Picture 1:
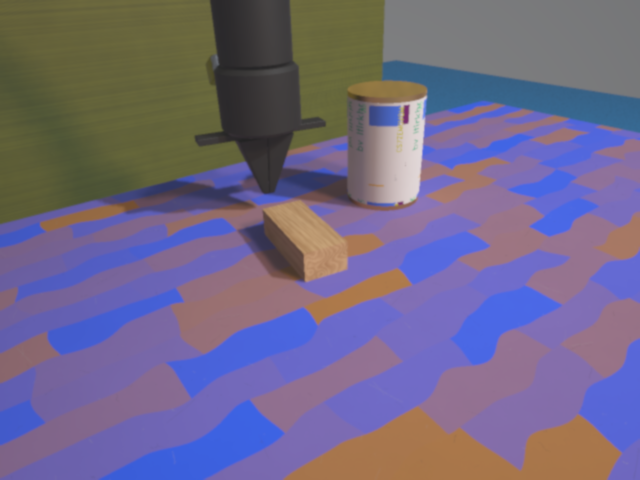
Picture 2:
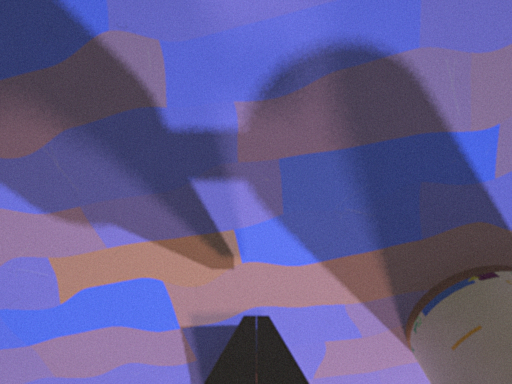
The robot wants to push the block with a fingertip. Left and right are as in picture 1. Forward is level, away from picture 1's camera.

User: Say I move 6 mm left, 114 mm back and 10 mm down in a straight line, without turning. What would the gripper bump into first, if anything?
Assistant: The block
